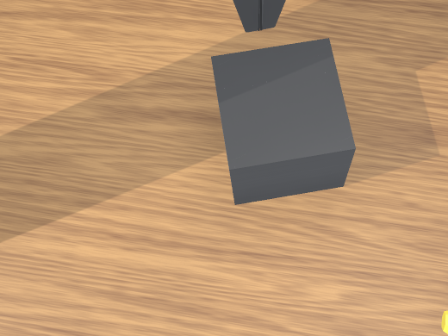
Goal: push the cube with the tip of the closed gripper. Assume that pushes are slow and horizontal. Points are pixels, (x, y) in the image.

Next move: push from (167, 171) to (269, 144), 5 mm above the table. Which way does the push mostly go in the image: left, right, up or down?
right

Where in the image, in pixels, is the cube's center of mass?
(280, 124)

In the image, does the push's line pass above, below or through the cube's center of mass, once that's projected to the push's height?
Through it

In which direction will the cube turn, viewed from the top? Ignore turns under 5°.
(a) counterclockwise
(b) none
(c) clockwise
b
